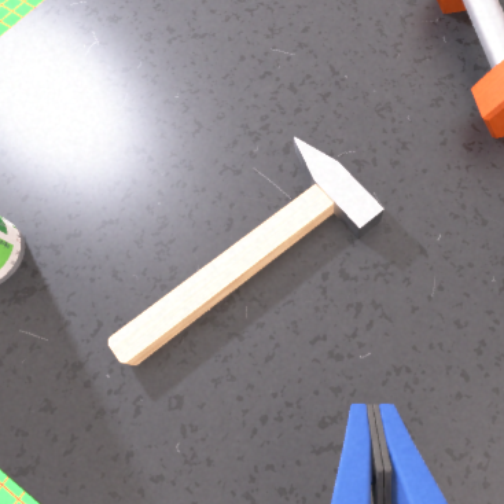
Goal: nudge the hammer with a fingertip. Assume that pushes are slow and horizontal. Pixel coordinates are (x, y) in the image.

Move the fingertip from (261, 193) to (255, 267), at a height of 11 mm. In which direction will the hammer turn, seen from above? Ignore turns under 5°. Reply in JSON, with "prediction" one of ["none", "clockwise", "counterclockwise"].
{"prediction": "counterclockwise"}
